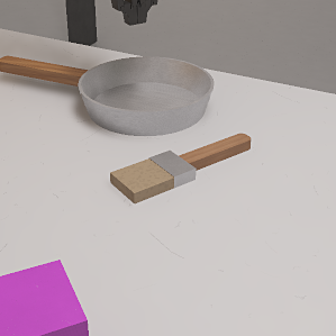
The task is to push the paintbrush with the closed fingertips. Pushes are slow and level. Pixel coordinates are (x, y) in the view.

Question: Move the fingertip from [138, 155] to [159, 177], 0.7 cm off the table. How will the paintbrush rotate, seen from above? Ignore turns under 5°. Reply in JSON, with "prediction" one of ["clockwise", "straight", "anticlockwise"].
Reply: {"prediction": "anticlockwise"}
